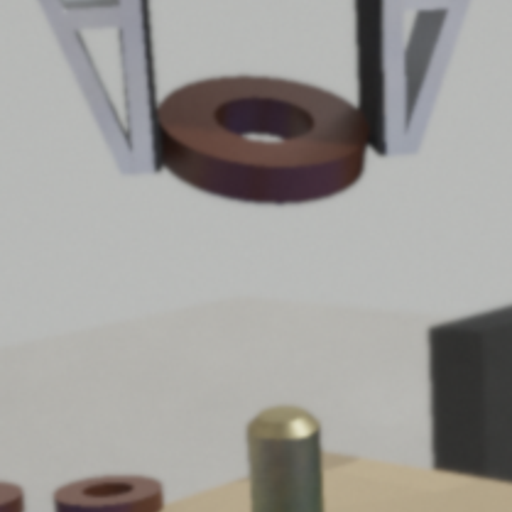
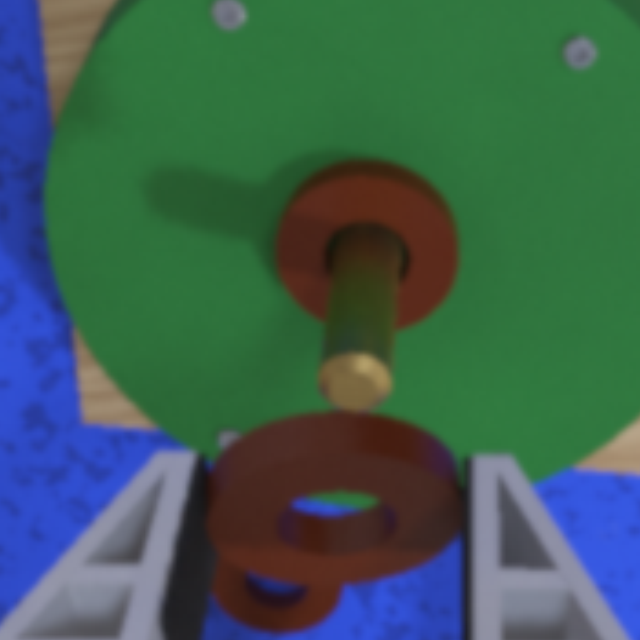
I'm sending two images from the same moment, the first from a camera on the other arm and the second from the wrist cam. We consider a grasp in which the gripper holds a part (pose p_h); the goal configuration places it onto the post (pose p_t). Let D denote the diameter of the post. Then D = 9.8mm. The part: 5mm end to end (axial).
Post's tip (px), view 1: (282, 414)
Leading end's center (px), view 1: (261, 157)
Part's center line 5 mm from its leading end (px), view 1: (264, 121)
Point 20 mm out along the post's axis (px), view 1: (274, 266)
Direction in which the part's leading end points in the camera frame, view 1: [-0.10, 0.81, 0.58]
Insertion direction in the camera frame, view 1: [0.04, 0.93, 0.36]
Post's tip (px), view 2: (353, 391)
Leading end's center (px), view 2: (334, 482)
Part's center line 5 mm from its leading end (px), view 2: (336, 521)
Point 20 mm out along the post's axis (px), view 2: (343, 492)
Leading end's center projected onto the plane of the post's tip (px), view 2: (353, 315)
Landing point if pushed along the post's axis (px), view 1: (274, 384)
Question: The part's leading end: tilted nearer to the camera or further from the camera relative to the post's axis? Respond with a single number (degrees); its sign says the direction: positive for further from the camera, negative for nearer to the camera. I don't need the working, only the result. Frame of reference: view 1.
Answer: 15
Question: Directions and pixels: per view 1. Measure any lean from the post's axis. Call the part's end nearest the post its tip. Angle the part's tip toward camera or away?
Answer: toward
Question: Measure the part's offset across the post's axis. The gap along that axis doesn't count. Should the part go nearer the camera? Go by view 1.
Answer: Yes
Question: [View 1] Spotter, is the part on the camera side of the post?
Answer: No
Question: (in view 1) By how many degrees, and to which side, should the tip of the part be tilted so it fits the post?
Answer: 7° to the right
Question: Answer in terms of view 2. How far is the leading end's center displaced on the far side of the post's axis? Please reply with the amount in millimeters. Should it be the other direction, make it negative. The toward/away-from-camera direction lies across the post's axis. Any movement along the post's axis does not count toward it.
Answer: -12.0
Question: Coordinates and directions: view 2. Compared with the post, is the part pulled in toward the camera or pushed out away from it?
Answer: Pulled in
